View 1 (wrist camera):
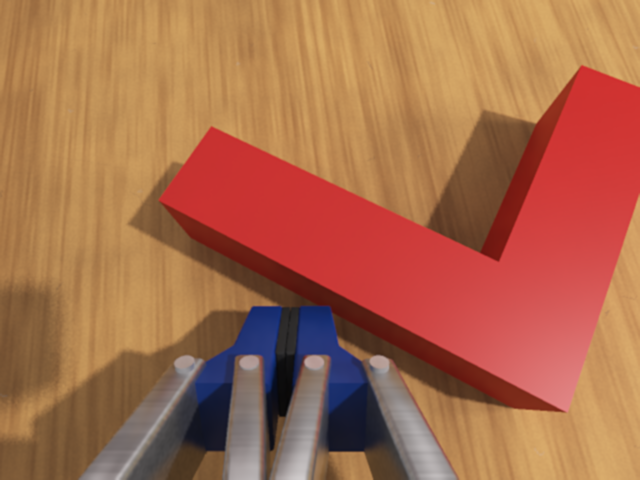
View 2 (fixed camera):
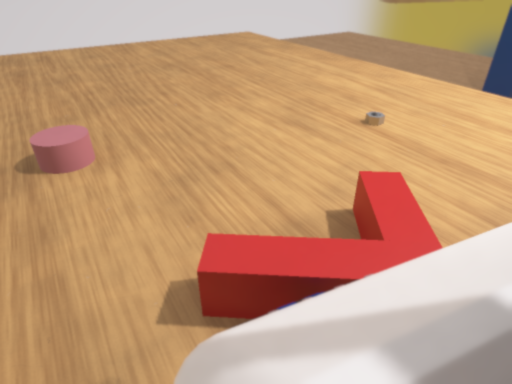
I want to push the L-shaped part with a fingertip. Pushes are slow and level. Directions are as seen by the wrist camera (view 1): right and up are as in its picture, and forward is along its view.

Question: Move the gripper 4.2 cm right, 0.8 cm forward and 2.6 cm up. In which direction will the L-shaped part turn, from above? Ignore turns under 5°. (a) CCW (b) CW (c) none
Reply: c

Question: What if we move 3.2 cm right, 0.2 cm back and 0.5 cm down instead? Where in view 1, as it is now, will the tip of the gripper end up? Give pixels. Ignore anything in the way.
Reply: (399, 354)

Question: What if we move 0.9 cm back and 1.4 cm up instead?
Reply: (290, 294)
